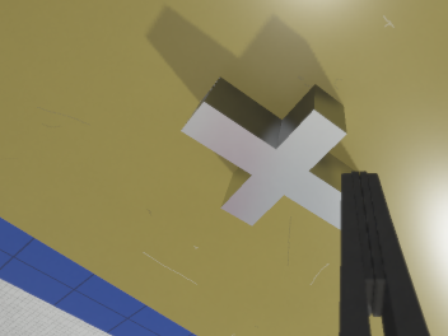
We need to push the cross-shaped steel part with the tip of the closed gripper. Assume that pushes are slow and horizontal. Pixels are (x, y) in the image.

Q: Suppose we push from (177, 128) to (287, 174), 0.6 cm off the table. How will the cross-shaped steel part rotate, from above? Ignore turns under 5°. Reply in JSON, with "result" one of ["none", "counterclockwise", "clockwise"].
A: {"result": "counterclockwise"}
